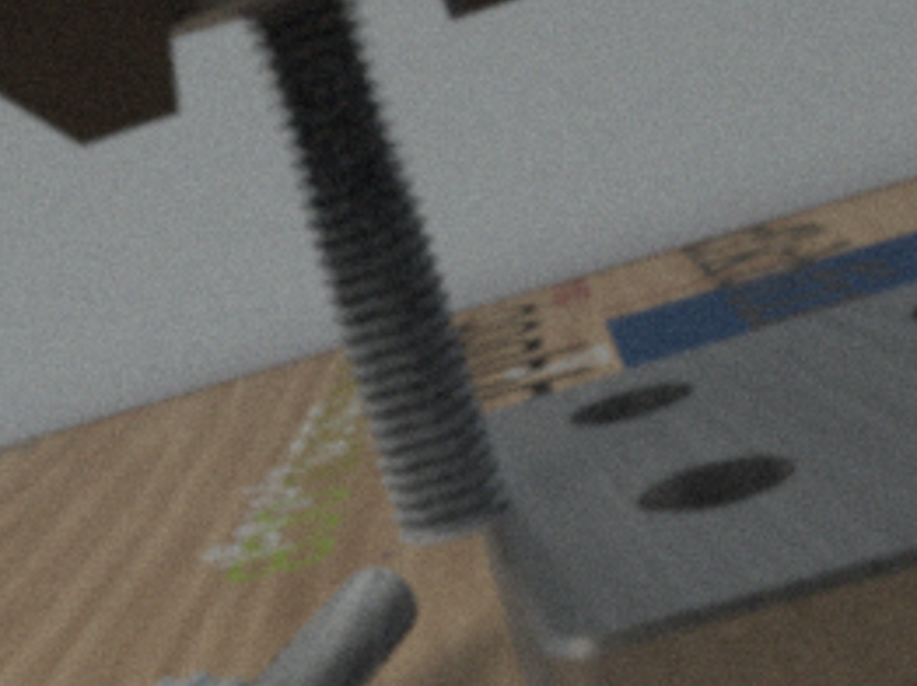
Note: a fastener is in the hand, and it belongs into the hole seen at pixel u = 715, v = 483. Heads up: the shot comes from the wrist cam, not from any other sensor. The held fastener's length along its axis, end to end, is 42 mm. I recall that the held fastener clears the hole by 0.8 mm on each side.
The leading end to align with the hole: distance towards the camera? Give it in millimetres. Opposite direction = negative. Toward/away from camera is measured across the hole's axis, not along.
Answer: 5.6
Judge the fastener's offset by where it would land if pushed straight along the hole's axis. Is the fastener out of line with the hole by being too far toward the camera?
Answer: No
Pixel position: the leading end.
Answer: (456, 524)
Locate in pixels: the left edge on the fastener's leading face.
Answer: (401, 539)
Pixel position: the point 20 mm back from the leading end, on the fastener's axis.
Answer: (370, 239)
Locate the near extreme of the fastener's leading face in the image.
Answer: (456, 541)
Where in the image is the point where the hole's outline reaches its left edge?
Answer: (638, 504)
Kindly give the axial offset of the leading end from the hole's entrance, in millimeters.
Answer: 0.2
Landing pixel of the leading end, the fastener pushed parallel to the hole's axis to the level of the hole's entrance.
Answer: (456, 526)
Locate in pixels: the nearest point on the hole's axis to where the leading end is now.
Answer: (715, 481)
